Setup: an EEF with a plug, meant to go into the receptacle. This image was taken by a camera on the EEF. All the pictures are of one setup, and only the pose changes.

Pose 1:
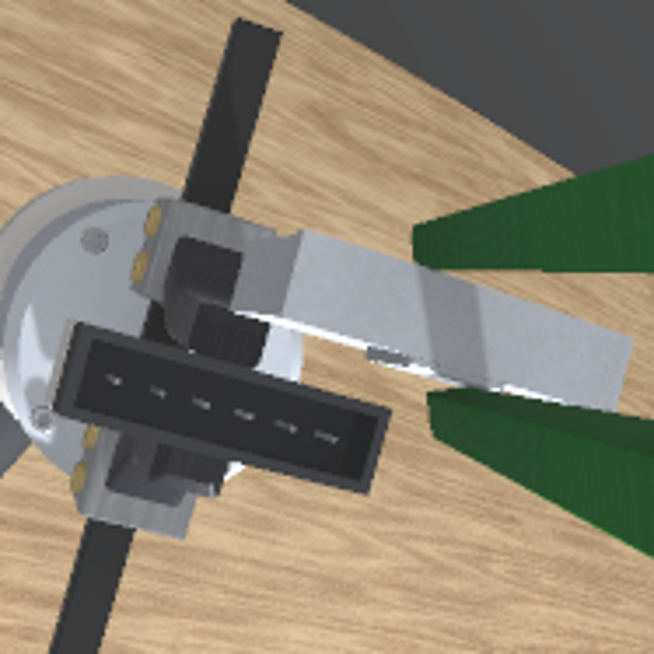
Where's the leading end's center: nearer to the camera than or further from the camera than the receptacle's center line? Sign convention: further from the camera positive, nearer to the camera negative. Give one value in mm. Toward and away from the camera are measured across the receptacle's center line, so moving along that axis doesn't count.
13.3

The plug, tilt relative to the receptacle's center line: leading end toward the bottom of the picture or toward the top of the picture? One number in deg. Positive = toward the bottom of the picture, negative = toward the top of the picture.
0

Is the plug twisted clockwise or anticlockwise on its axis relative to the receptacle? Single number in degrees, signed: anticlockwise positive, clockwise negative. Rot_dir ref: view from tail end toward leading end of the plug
0

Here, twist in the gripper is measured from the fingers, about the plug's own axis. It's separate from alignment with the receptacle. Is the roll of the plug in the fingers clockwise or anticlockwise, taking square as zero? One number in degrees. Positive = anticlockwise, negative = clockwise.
-22
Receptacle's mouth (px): (231, 412)

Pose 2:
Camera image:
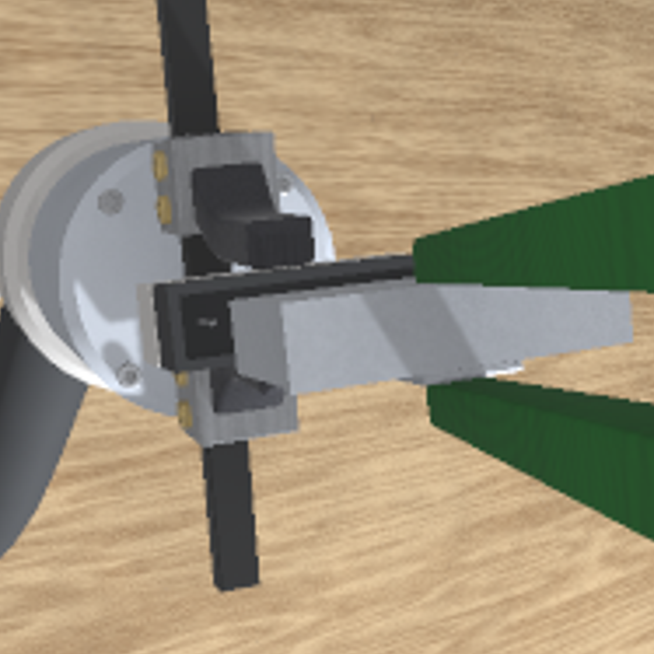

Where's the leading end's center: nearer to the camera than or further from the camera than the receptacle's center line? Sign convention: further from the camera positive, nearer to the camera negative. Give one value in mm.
0.0

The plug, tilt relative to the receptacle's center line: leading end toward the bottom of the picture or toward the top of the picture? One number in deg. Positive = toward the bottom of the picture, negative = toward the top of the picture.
0

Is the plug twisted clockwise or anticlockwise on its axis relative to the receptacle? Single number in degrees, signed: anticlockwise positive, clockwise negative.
0

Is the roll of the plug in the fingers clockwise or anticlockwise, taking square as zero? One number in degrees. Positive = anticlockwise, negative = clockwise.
0
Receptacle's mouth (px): (319, 310)

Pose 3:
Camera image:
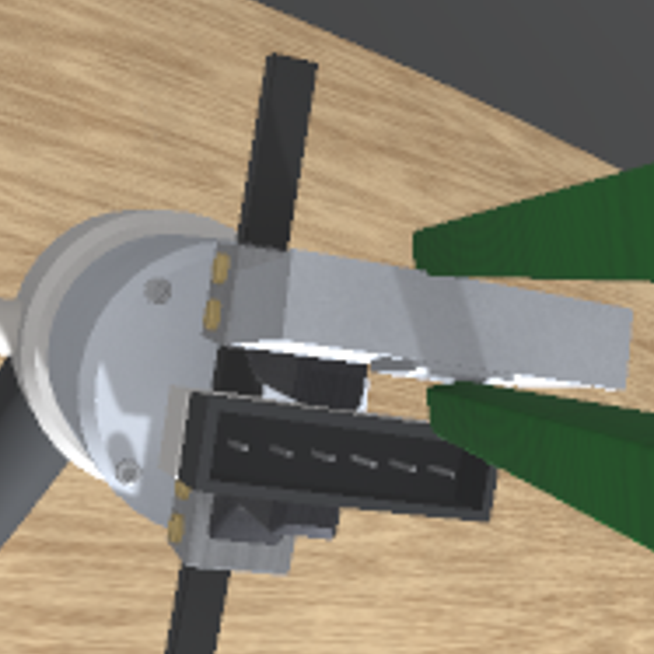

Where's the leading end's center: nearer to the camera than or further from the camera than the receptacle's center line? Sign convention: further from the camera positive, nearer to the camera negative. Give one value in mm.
-4.7

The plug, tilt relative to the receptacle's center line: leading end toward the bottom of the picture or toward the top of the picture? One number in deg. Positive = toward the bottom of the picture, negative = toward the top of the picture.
3

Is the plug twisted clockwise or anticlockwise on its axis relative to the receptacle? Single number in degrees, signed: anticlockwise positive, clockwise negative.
1

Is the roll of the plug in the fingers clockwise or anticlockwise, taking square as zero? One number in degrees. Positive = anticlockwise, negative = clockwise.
-15
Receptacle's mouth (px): (357, 463)
